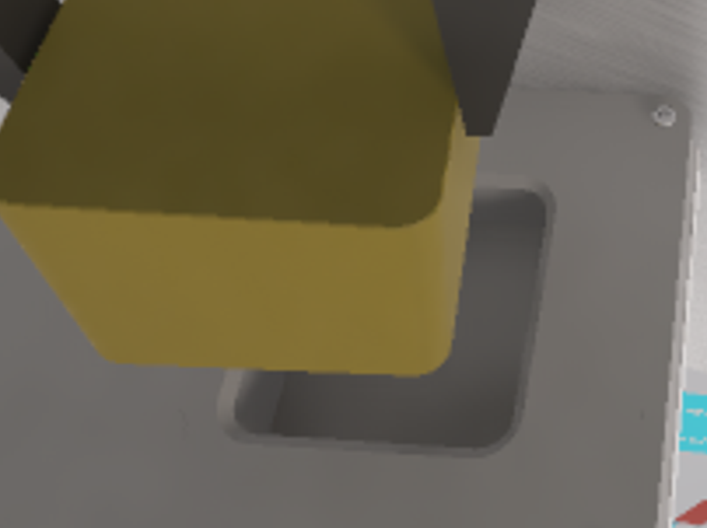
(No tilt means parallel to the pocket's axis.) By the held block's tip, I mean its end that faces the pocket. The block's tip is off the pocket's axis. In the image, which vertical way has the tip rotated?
Down
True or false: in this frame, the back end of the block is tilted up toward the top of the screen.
True
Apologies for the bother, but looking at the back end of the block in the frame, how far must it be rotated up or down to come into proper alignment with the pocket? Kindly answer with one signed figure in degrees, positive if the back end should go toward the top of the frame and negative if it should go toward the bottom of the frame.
-6°
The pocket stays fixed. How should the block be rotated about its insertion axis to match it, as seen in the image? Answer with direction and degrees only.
clockwise 5 degrees
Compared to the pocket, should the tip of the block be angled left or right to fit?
Right.
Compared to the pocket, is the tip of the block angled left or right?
Left.
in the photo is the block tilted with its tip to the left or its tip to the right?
left
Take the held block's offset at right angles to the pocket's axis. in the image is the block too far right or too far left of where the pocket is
too far left
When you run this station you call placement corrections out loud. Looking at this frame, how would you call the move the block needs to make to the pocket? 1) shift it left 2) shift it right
2
